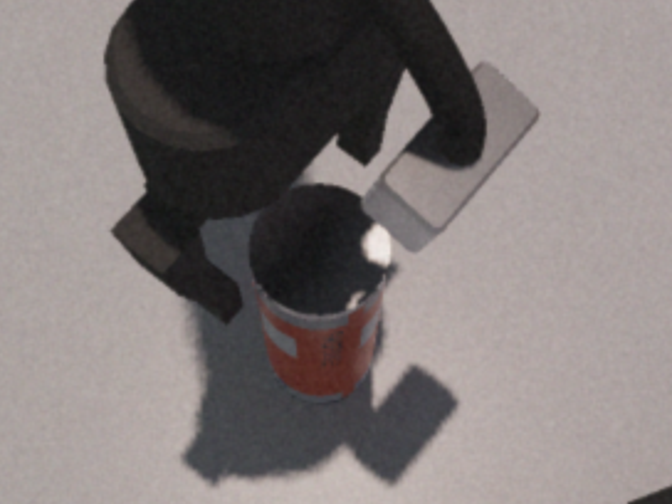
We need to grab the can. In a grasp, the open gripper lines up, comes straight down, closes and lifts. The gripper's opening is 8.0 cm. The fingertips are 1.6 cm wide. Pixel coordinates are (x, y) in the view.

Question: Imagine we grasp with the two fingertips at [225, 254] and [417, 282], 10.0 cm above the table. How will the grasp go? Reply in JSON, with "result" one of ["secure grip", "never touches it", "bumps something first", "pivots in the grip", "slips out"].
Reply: {"result": "secure grip"}
